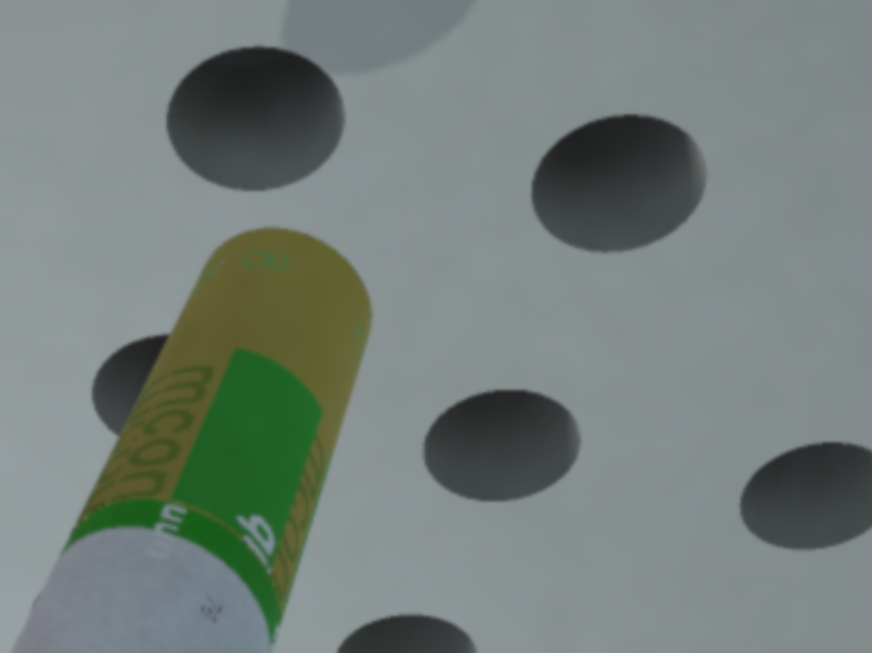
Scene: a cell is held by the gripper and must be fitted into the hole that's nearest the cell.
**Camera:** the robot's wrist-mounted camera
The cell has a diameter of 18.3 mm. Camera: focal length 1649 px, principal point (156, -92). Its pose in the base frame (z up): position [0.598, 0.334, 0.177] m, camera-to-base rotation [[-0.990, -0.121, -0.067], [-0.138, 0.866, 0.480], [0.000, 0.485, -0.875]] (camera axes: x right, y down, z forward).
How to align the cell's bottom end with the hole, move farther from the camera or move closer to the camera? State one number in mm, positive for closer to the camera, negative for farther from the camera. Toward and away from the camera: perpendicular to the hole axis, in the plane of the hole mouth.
+9.3
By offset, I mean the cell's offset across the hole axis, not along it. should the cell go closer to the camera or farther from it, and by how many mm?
closer to the camera, 9.3 mm
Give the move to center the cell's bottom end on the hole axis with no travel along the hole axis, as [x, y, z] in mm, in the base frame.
[3.5, -8.7, 0.0]
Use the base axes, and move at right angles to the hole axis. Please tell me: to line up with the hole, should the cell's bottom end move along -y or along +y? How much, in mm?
-y, 8.7 mm
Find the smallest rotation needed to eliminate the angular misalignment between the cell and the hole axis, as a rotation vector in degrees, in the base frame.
[-6, -18, 0]
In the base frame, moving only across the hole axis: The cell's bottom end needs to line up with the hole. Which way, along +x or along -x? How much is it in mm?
+x, 3.5 mm
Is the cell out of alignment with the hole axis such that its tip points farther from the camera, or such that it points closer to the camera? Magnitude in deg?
Farther, 10.8 degrees
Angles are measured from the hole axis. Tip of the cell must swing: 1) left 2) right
1
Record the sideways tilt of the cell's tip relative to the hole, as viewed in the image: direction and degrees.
Right, 15.7°
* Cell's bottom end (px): (285, 303)
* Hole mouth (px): (255, 120)
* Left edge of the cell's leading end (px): (200, 297)
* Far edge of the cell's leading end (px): (287, 378)
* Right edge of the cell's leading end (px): (372, 309)
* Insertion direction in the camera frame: [0.00, -0.48, 0.87]
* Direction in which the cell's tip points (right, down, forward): [0.29, -0.33, 0.90]
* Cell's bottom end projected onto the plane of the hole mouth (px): (273, 185)
